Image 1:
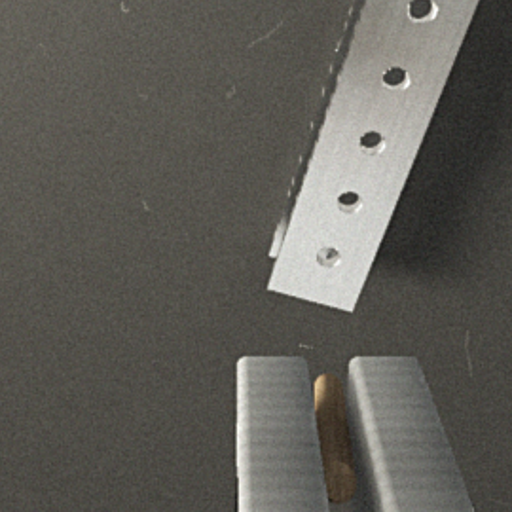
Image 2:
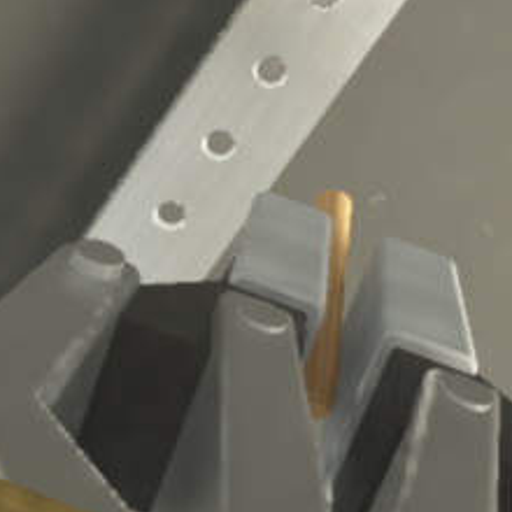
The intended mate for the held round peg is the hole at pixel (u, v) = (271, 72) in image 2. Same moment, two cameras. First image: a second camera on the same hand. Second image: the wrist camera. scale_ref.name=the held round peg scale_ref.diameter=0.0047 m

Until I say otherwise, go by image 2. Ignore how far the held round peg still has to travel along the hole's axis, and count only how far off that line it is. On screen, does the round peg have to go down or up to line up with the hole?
Up
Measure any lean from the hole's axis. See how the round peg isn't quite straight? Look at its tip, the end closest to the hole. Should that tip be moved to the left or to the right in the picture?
Left
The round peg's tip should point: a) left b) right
a
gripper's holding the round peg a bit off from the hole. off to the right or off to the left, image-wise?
to the right
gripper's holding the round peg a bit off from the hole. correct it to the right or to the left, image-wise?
to the left
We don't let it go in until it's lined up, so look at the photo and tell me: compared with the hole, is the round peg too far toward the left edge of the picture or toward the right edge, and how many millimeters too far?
Toward the right edge, 8.2 mm
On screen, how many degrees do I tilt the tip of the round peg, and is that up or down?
26.6°, down
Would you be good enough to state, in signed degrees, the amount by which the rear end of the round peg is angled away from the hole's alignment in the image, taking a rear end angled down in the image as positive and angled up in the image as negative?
+26.6°
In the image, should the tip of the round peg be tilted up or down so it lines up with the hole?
down
